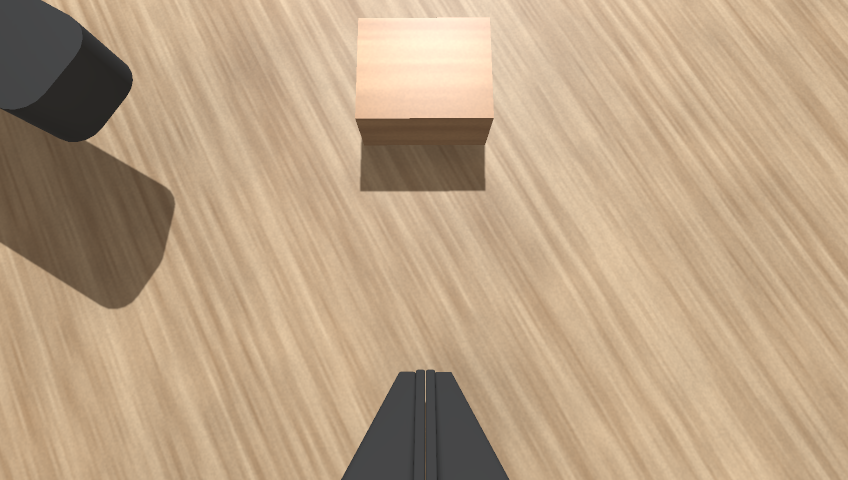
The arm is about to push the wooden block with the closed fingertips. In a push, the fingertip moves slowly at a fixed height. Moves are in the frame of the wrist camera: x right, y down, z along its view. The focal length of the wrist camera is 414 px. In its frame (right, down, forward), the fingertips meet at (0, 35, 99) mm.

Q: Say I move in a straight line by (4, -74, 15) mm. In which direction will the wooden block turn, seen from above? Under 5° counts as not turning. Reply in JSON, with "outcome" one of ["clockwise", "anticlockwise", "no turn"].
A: {"outcome": "anticlockwise"}

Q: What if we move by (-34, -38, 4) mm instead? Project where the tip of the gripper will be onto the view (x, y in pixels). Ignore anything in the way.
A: (287, 227)

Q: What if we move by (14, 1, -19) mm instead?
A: (496, 427)

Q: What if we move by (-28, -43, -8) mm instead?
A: (297, 205)

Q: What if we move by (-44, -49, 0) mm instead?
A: (241, 182)
